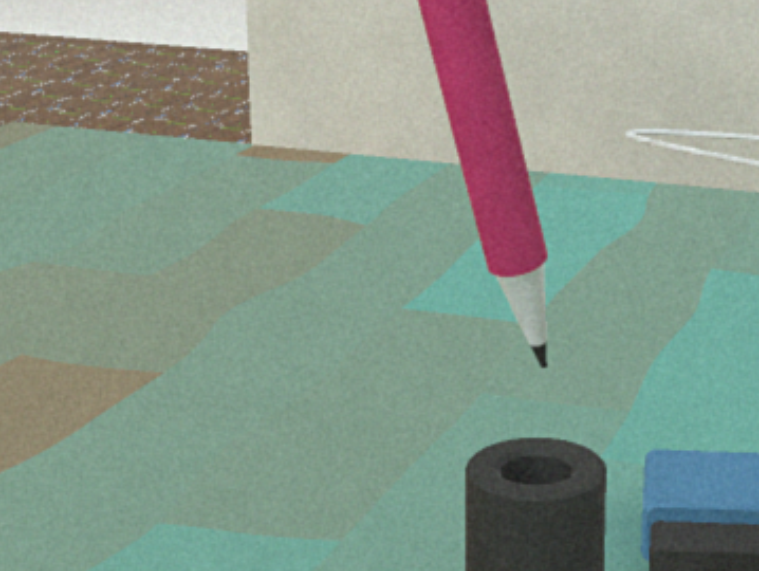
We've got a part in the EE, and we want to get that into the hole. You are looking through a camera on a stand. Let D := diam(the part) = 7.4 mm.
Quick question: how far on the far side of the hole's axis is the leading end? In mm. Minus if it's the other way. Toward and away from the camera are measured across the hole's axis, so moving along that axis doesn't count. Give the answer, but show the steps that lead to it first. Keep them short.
Leading end at [544, 366], hole at [536, 465]
Gap along the axis ≈ 13.5 mm
Pushed straight in, it lands at [542, 466]
Its miss has a component of 0.4 px towards the camera
Scale that way ≈ 3.47 px/mm
Offset = 0.4 / 3.47 = 0.1 mm
=> -0.1
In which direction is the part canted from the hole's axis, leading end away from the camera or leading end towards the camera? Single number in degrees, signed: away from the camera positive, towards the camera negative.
10
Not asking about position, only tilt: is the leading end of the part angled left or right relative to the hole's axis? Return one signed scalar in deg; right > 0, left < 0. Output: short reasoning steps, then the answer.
Leading end at [544, 366]
30 mm back along its center line: [490, 151]
If it were straight, that would be at [547, 131]
The difference has a component of 56.2 px left
At about 8.57 px/mm, that's 56.2 / 8.57 = 6.6 mm
Its rear end leans asin(6.6 / 30) = 13° that way, so its leading end points right
=> 13
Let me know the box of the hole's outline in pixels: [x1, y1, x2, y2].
[499, 450, 572, 481]
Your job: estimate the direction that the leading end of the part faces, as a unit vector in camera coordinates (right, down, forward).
[0.19, 0.87, 0.46]
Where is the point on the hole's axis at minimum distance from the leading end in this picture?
[537, 366]
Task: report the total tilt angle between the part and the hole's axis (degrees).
16°
